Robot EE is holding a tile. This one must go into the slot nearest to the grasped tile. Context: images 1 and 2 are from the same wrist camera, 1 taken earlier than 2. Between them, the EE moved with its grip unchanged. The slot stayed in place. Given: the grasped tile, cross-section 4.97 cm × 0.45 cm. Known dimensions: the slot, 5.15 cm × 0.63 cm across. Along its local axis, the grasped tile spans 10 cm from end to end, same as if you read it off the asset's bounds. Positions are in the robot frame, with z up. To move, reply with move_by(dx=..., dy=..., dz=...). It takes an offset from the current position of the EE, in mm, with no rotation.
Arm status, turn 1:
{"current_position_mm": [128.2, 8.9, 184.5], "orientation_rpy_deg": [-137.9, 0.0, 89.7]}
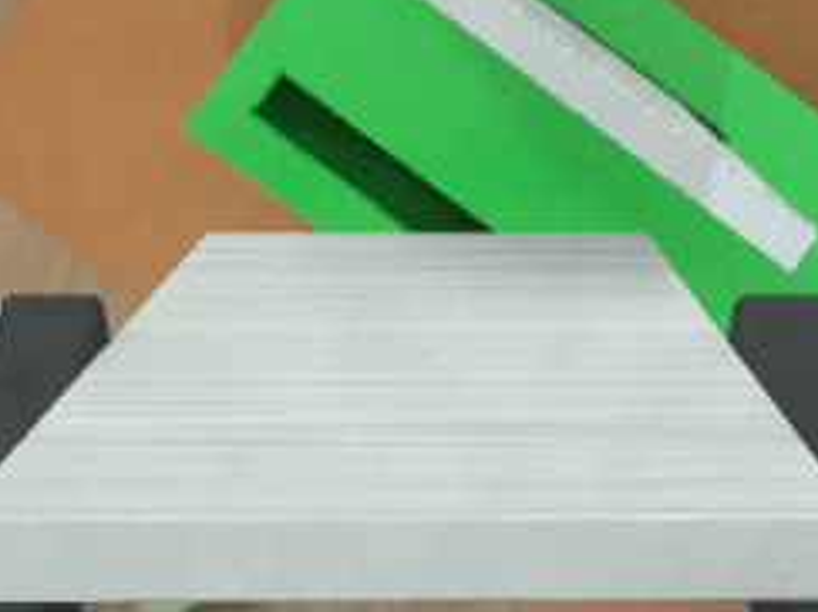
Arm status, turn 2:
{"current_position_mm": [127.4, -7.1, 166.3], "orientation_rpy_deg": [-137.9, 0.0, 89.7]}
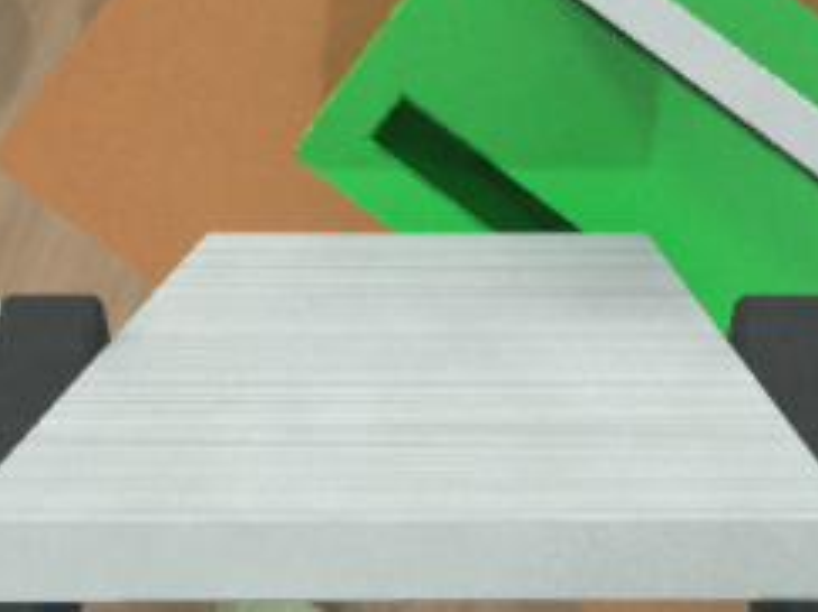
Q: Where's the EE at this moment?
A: [127.4, -7.1, 166.3]
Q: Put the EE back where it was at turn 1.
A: move_by(dx=0.8, dy=16.0, dz=18.2)
